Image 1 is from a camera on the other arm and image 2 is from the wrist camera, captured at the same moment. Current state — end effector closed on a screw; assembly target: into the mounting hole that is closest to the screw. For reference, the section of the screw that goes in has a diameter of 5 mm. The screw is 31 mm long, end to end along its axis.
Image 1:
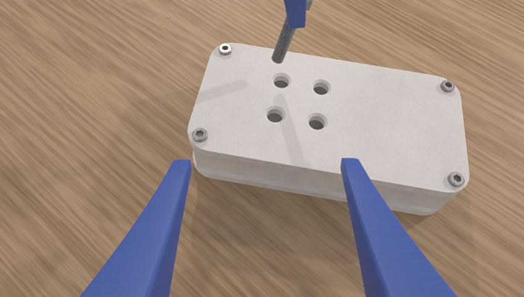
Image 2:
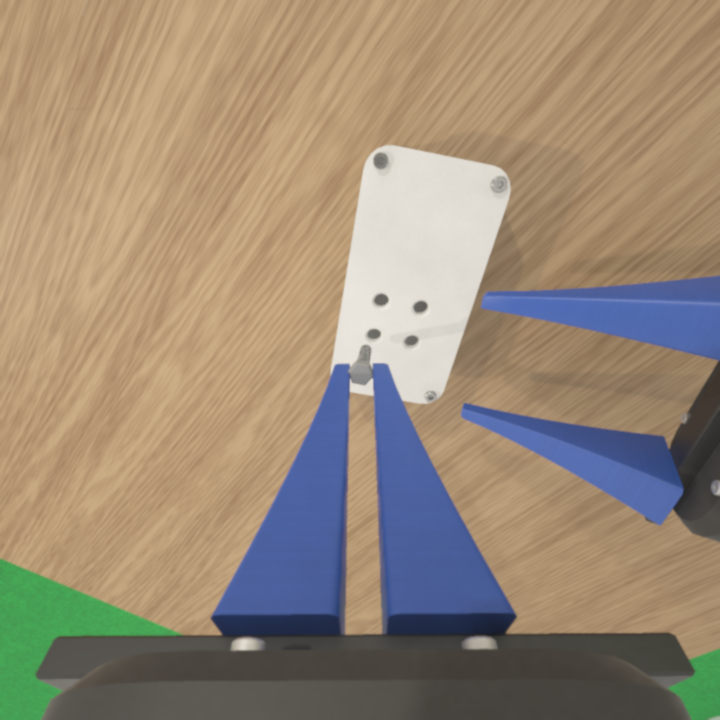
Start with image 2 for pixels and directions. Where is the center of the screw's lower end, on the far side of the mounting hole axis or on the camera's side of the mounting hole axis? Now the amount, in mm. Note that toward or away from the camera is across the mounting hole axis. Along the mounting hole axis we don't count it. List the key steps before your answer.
Image 2: tip at x=365, y=349, mounting hole at x=374, y=336
Image 1: tip at x=277, y=59, mounting hole at x=281, y=80
Let g be the gap along the axis, d the offset away from image 2's camera, and s the offset to the right in image 2
s ≈ -3.5 mm
In image 2 it looks 5.7 mm out along the axis: 0.42 g + 0.91 d + 0.02 s = 5.7
In image 1 it looks 7.9 mm out along the axis: 0.65 g - 0.1 d - 0.76 s = 7.9
Solving: g = 8.4 mm, d = 2.4 mm
Answer: Far side, 2.4 mm
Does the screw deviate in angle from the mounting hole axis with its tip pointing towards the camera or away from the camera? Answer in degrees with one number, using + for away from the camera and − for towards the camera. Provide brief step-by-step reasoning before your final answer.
If it were straight, the screw would be seen about 27° from end-on
It's seen about 17° from end-on
Its tail end leans 27 - 17 = 10° towards the camera, so its tip points away from the camera
Answer: +10
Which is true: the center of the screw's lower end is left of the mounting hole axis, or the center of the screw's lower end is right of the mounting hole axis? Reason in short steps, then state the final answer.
Tip at x=365, y=349, mounting hole at x=374, y=336
Gap along the axis ≈ 8.5 mm
Pushed straight in, it lands at x=366, y=340
Its miss has a component of 7.8 px left
Scale that way ≈ 2.25 px/mm
Offset = 7.8 / 2.25 = 3.5 mm
Answer: Left
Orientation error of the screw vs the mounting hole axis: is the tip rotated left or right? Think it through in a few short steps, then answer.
Tip at x=365, y=349
30 mm back along its center line: x=360, y=373
If it were straight, that would be at x=364, y=388
The difference has a component of 3.6 px left
At about 2.85 px/mm, that's 3.6 / 2.85 = 1.3 mm
Its tail end leans asin(1.3 / 30) = 2° that way, so its tip points right
Answer: Right
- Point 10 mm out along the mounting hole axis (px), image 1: x=283, y=63
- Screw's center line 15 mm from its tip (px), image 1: x=288, y=30
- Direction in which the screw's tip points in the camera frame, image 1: [-0.24, 0.53, 0.81]
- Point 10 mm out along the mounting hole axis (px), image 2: x=374, y=346
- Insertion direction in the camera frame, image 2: [0.04, -0.46, 0.89]
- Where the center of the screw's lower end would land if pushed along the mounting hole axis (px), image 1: x=275, y=73
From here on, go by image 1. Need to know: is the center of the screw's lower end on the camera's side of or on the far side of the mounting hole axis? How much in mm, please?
Far side, 3.1 mm
